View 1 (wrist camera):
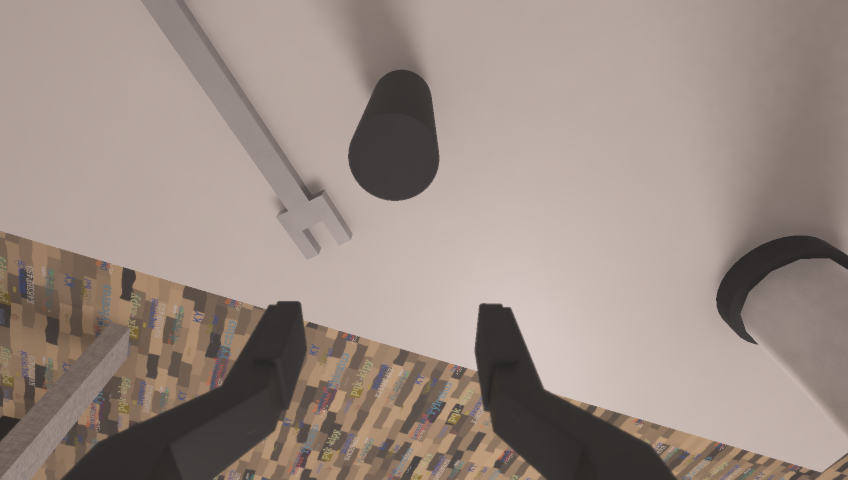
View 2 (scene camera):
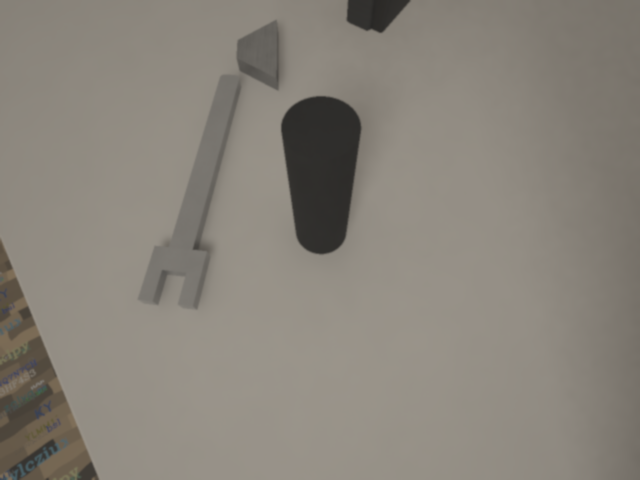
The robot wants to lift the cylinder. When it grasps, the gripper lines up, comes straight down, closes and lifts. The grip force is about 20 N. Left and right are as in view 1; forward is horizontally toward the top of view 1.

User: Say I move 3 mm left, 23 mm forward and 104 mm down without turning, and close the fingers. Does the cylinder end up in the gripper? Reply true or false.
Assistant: true

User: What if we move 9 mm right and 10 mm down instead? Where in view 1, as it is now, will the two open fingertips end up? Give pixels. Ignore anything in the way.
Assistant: (345, 302) and (504, 304)

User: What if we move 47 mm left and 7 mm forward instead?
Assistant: (118, 307) and (297, 309)
